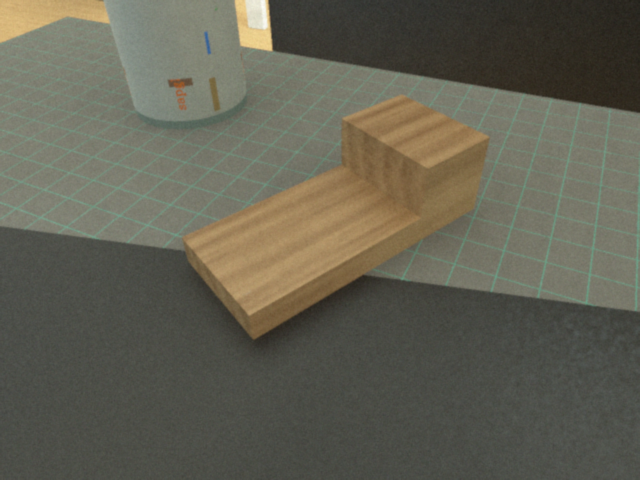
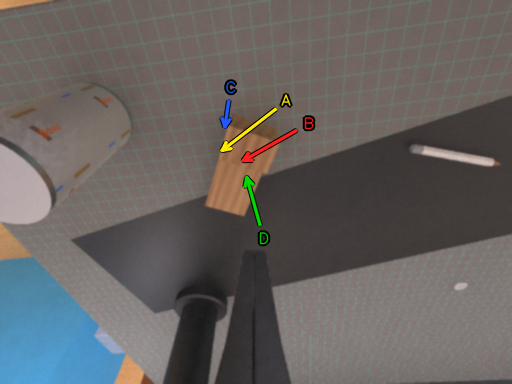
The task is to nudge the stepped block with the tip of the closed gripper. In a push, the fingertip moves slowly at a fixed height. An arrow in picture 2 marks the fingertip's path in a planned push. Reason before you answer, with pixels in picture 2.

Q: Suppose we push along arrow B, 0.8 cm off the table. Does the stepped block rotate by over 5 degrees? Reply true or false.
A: Center of mass: [242, 162]
Path: [296, 130] to [243, 160]
Looking along the push, its line passes 0.1 cm left of the center of mass.
The fingertip meets that side 51° from head-on, so it slides along it, and the force ends up right of the center of mass.
That turns it counterclockwise.
Answer: true
